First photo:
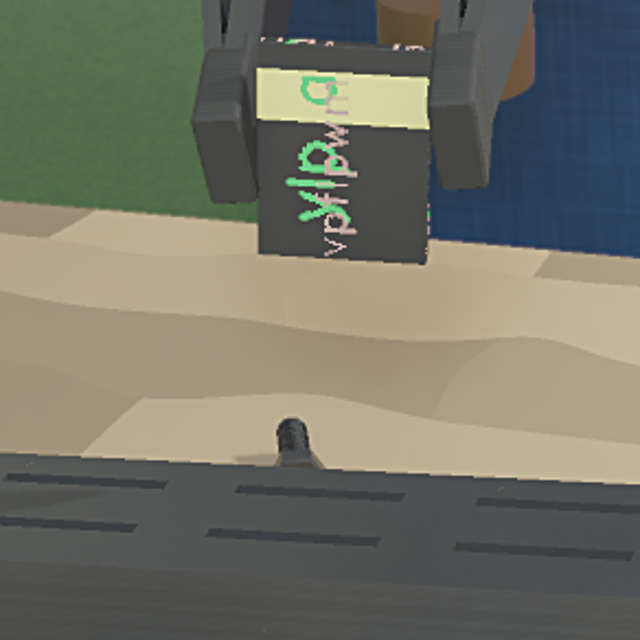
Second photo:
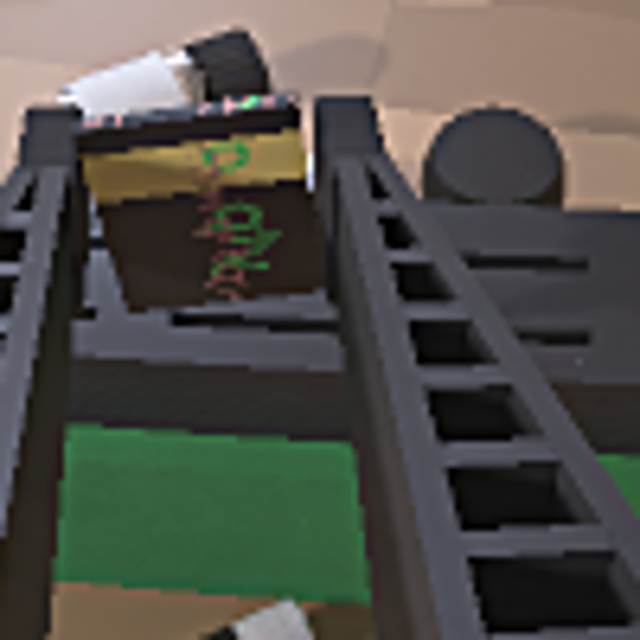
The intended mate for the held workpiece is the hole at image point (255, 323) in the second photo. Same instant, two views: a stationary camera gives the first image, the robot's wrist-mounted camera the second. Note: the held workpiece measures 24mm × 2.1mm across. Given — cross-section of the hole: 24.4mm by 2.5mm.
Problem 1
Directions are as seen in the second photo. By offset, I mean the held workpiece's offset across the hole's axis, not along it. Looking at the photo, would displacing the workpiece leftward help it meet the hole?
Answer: No
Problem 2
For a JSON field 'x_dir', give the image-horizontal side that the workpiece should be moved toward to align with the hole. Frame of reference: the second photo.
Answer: right
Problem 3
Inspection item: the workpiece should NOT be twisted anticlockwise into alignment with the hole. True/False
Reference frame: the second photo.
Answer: True
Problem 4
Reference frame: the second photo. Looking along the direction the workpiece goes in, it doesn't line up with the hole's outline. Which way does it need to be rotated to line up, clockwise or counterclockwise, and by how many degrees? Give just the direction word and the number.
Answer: clockwise 8
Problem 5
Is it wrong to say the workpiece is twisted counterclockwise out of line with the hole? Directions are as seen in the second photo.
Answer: No
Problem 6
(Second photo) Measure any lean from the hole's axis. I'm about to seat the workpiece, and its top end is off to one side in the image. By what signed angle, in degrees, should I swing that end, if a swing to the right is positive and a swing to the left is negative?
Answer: 5°
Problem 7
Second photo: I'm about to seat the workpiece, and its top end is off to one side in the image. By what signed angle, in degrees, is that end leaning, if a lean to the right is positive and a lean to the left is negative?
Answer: -5°
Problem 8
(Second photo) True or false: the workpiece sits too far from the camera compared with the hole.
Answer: False
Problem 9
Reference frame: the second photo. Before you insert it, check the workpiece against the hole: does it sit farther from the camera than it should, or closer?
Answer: Closer
